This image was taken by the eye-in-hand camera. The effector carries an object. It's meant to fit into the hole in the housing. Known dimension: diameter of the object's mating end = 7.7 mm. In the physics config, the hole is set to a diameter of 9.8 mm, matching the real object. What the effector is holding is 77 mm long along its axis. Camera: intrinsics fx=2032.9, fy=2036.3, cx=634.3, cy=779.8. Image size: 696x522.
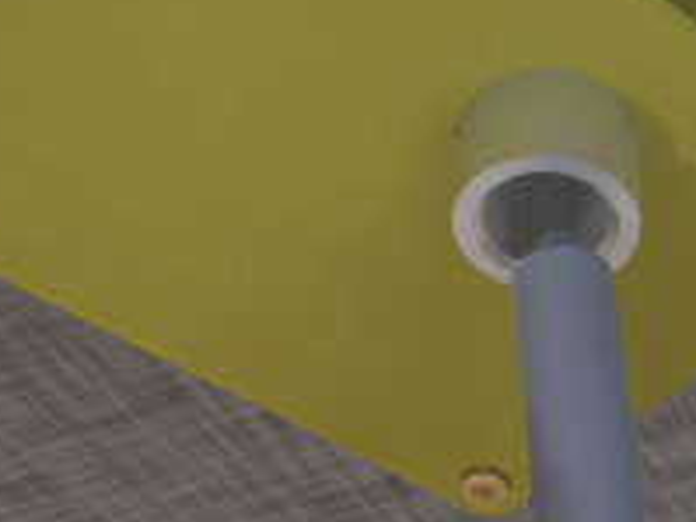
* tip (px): [557, 236]
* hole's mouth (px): [546, 226]
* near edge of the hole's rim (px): [547, 178]
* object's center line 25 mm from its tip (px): [587, 501]
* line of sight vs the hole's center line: 46°
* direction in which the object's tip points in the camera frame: [-0.10, -0.87, 0.48]

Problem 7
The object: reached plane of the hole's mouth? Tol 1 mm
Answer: yes
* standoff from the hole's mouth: 0.2 mm
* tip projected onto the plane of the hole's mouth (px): [557, 234]

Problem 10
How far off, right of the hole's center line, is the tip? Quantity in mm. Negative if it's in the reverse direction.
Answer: +0.9

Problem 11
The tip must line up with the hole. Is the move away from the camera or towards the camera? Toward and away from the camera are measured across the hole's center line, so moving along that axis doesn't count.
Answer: towards

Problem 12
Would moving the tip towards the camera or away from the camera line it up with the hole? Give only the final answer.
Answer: towards

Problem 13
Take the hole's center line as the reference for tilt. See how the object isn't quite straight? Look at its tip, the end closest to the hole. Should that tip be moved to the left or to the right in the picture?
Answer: Right

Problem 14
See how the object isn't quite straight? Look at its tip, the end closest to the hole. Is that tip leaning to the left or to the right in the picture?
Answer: Left
